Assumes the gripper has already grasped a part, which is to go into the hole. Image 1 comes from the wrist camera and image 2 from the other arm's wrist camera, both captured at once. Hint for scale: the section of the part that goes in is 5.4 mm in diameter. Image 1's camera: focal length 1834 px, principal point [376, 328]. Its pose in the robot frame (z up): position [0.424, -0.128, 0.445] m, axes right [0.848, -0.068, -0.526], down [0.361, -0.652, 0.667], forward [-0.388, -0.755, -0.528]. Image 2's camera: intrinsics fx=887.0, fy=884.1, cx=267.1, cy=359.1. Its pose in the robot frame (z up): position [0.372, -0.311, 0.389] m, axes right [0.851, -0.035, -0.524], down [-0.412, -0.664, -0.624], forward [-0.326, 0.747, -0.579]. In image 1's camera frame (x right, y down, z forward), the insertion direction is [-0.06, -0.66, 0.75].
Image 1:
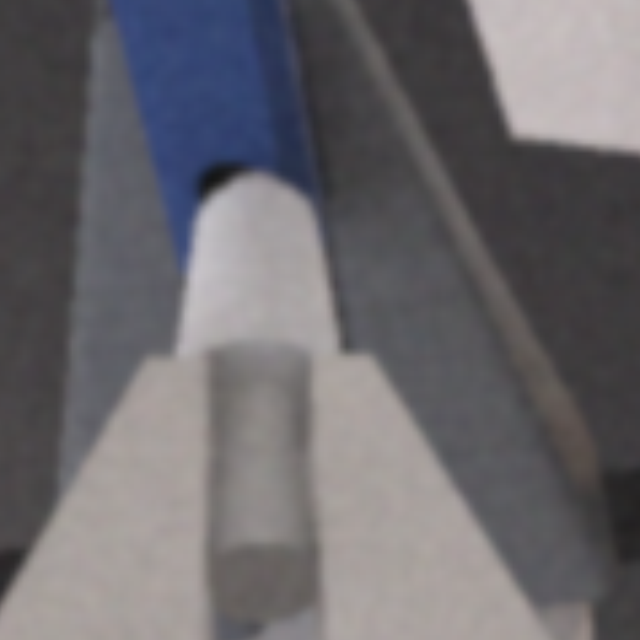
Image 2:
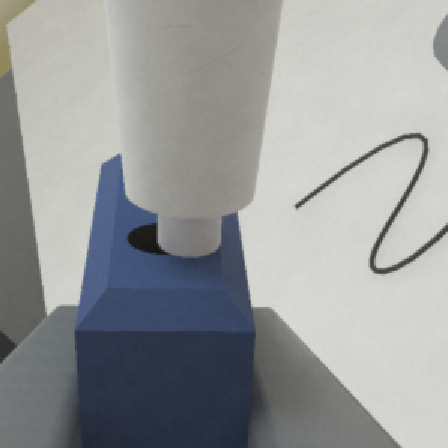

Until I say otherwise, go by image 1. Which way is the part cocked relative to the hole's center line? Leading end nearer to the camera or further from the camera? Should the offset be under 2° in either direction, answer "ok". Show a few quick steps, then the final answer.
Leading end at [256, 195]
30 mm back along its center line: [260, 424]
If it were straight, that would be at [260, 424]
The difference has a component of 0.0 px nearer to the camera
At about 8.98 px/mm, that's 0.0 / 8.98 = 0.0 mm
Its rear end leans asin(0.0 / 30) = 0° that way
=> ok
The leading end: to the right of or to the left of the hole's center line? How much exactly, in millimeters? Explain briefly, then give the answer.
Leading end at [256, 195], hole at [229, 188]
Gap along the axis ≈ 0.2 mm
Pushed straight in, it lands at [256, 194]
Its miss has a component of 26.8 px to the right
Scale that way ≈ 10.93 px/mm
Offset = 26.8 / 10.93 = 2.5 mm
=> Right, 2.5 mm
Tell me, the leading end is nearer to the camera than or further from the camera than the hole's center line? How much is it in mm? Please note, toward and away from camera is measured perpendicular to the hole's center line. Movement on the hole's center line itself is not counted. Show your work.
Image 1: leading end at [256, 195], hole at [229, 188]
Image 2: leading end at [189, 243], hole at [162, 238]
Let g be the gap along the axis, d the offset away from image 1's camera, and s the offset to the right in image 1
s ≈ 2.5 mm
In image 1 it looks 0.7 mm out along the axis: 0.6 g + 0.8 d - 0.01 s = 0.7
In image 2 it looks -0.4 mm out along the axis: 0.9 g - 0.44 d - 0.08 s = -0.4
Solving: g = 0.2 mm, d = 0.8 mm
=> Further, 0.8 mm
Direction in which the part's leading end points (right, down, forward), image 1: [-0.06, -0.66, 0.75]
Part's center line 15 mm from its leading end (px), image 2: [192, 69]
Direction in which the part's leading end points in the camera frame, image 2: [-0.07, 0.83, 0.56]
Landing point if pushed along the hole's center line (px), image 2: [189, 244]
